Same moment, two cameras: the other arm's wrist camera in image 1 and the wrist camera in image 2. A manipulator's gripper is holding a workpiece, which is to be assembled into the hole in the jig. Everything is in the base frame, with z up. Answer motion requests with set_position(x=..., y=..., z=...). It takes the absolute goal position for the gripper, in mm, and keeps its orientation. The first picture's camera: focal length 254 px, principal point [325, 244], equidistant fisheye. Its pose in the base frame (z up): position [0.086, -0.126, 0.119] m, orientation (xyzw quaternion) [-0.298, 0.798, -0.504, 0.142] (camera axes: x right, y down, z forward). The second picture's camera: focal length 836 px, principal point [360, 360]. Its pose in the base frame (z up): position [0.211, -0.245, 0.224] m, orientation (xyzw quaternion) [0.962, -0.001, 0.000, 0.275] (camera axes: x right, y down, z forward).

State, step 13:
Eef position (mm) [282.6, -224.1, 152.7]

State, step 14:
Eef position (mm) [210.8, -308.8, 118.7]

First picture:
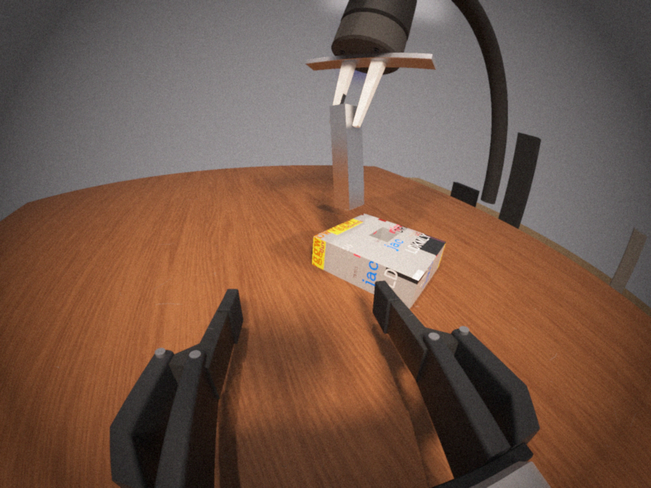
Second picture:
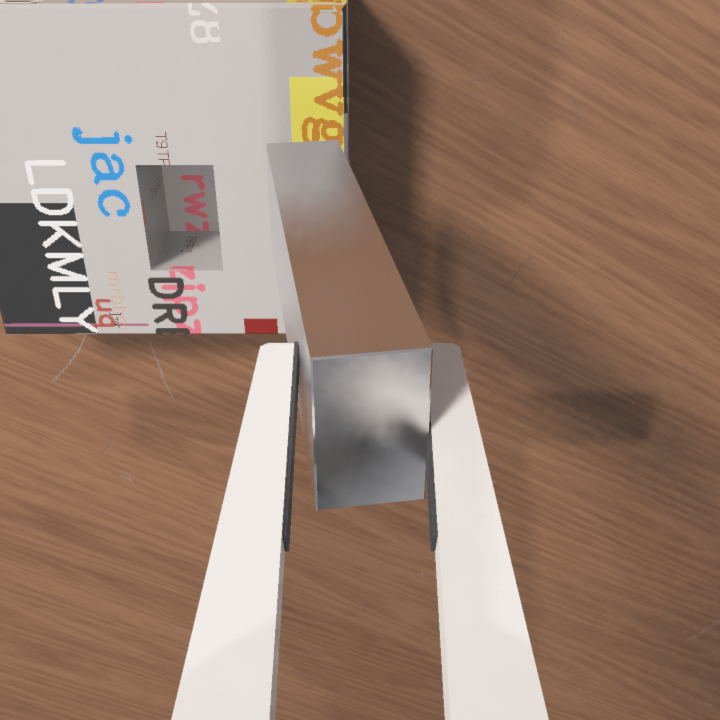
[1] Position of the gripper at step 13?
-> [282.6, -224.1, 152.7]
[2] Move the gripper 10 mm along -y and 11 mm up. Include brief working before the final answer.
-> Now at [210.8, -308.8, 118.7]
Move by [0.0, -10.0, 11.0]
x: 210.8 + 0.0 = 210.8
y: -308.8 - 10.0 = -318.8
z: 118.7 + 11.0 = 129.7
Answer: set_position(x=210.8, y=-318.8, z=129.7)
